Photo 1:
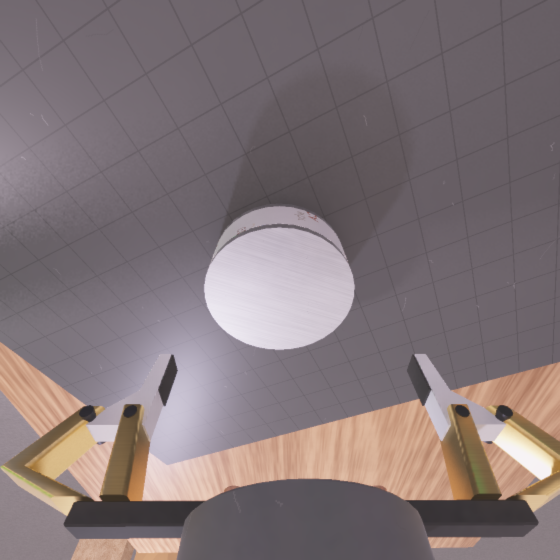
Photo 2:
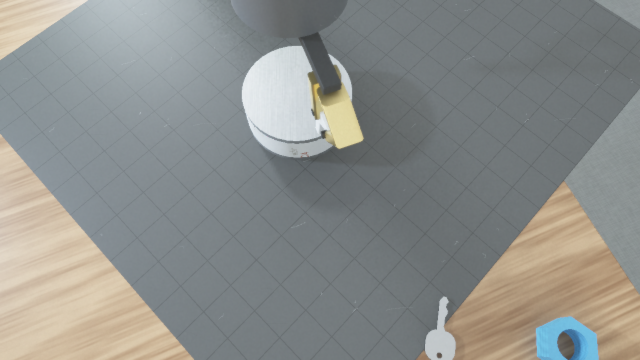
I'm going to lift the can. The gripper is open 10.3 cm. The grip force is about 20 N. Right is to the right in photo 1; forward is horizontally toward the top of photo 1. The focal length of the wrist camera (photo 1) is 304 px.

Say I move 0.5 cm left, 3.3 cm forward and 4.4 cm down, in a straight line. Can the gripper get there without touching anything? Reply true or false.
true

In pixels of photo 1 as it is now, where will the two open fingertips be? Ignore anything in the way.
(178, 249) and (384, 250)

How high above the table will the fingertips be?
3.9 cm
